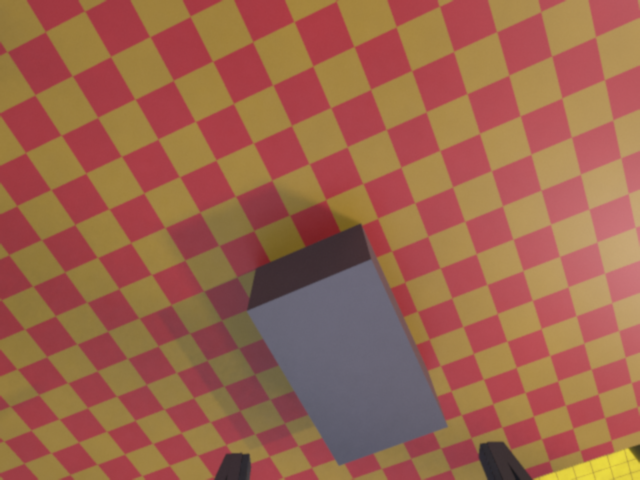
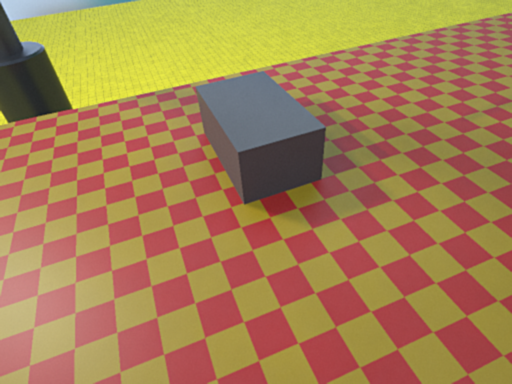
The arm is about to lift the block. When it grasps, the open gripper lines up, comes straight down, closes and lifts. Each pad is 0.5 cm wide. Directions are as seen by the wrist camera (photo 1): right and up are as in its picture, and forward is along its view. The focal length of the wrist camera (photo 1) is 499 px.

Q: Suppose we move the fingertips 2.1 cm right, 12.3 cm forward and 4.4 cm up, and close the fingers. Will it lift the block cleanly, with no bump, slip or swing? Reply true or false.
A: false

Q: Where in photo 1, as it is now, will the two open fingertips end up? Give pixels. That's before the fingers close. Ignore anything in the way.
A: (328, 259) and (442, 255)

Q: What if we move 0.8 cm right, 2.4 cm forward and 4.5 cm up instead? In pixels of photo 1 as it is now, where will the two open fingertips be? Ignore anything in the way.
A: (288, 269) and (479, 262)

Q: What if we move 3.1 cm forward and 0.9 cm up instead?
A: (264, 385) and (446, 378)

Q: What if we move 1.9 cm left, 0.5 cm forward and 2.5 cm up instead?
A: (179, 354) and (399, 345)

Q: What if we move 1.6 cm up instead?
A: (250, 395) and (478, 386)
